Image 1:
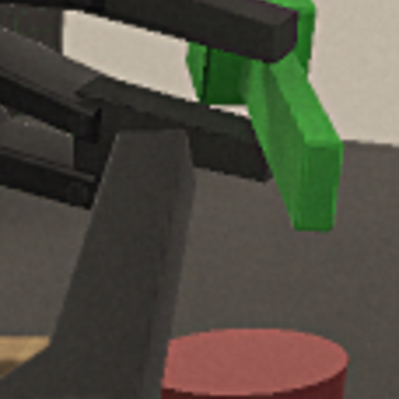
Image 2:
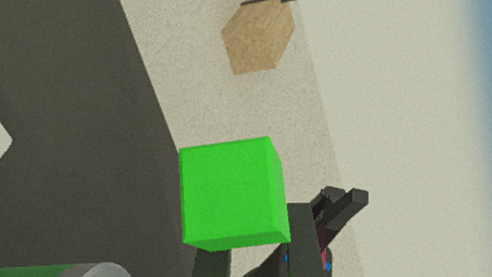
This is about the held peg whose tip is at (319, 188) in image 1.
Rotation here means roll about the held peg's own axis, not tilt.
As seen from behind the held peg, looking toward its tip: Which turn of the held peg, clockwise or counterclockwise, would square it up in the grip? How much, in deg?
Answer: 4 degrees clockwise

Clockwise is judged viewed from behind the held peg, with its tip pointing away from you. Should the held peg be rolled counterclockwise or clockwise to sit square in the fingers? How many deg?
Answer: 4 degrees clockwise

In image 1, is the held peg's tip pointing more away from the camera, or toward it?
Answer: toward

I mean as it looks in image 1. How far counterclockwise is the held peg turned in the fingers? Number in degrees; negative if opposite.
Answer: -4

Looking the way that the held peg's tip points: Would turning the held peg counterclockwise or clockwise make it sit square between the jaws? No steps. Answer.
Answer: clockwise
